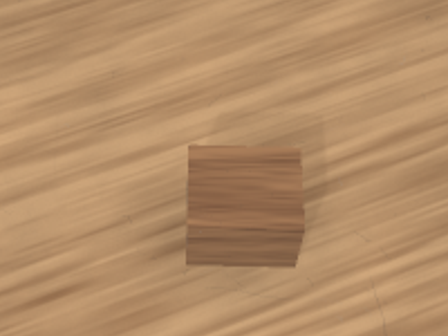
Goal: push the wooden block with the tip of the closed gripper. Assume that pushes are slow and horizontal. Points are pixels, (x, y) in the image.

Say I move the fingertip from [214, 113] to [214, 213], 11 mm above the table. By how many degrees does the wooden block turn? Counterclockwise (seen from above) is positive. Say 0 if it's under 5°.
35
